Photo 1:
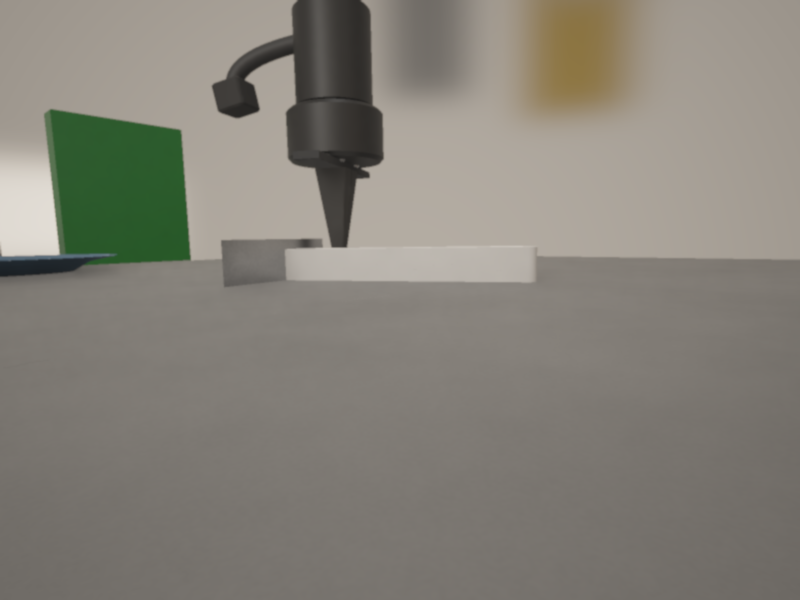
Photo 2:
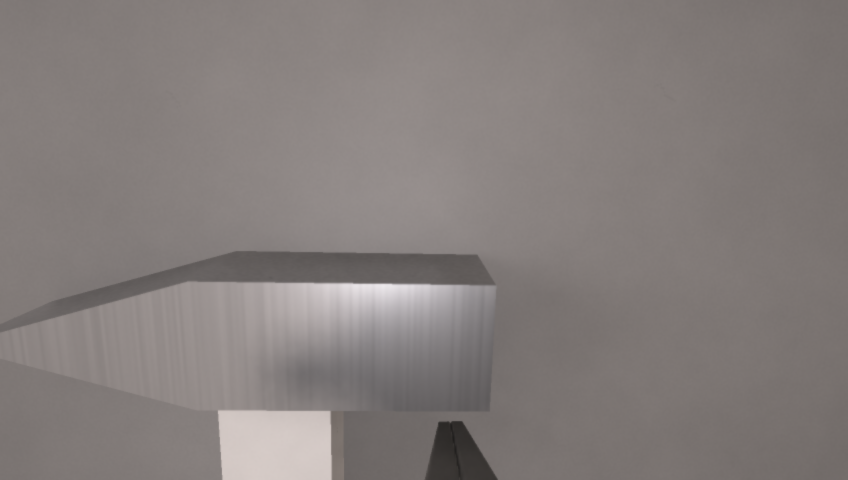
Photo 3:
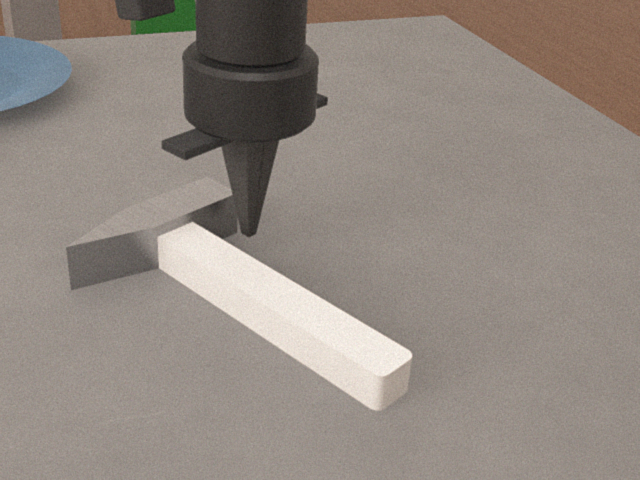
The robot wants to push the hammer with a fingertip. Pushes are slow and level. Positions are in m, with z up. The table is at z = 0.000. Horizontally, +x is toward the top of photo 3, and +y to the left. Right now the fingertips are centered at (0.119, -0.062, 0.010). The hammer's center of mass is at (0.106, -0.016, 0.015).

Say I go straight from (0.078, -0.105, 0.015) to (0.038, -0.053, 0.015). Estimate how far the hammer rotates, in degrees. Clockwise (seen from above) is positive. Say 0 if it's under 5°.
24
